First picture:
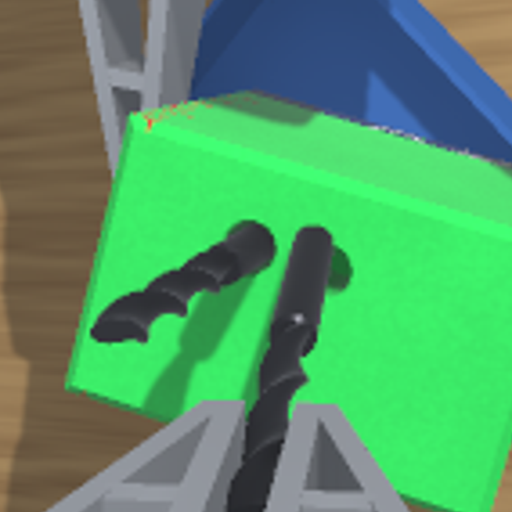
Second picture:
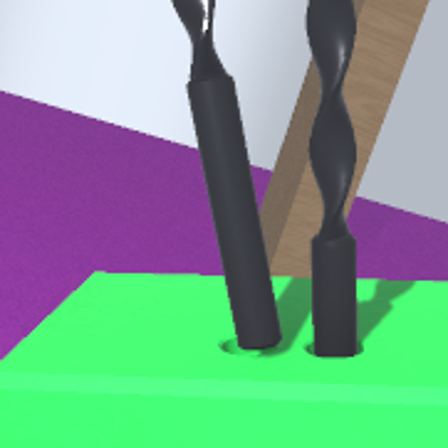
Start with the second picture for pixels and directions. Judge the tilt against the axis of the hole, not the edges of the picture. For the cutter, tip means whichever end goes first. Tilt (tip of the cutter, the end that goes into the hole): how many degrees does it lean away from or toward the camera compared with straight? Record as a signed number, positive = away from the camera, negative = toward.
-11°

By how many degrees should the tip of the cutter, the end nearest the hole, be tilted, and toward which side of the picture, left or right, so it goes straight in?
8° to the left

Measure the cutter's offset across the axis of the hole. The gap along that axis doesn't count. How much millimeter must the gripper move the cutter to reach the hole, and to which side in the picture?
1.0 mm to the left

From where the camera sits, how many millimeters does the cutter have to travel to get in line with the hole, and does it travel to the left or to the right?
1.0 mm, to the left

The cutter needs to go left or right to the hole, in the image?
Left

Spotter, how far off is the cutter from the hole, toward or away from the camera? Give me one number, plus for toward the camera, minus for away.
+2.9 mm

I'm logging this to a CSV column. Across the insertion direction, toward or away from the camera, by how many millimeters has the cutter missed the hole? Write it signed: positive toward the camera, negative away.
2.9

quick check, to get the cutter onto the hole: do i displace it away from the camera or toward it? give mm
away from the camera, 2.9 mm
